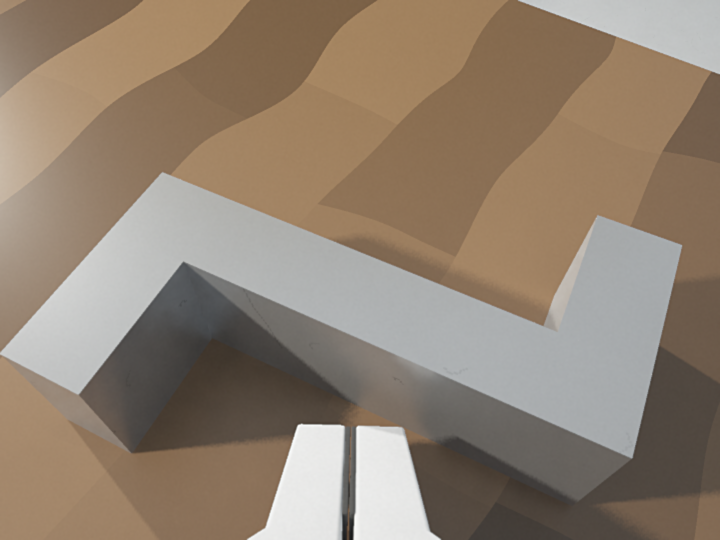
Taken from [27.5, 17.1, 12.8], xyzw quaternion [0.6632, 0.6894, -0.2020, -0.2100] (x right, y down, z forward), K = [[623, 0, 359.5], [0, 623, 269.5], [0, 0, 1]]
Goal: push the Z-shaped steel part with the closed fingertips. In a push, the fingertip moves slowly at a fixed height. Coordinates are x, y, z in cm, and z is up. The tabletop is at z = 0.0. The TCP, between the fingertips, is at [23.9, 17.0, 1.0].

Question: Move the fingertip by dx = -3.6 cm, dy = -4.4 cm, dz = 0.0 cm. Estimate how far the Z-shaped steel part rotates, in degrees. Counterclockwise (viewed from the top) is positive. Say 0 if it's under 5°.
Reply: -15

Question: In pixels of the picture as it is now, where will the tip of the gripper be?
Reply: [159, 287]
